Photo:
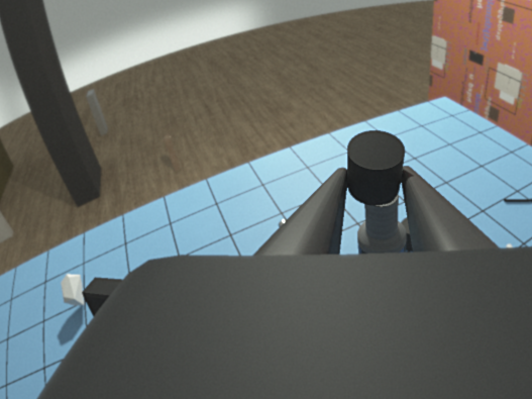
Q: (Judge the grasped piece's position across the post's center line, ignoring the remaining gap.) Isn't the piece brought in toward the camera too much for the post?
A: Yes
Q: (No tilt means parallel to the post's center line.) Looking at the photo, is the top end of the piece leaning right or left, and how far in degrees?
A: Right, 4°
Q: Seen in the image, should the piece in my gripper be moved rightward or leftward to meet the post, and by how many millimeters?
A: Rightward, 2.8 mm
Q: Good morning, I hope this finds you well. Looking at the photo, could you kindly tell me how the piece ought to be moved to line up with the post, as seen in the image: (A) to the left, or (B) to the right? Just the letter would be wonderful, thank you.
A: B
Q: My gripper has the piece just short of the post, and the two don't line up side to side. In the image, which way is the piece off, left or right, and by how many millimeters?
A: Left, 2.8 mm
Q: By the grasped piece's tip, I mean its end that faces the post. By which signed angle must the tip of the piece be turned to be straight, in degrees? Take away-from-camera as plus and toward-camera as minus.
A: -10°
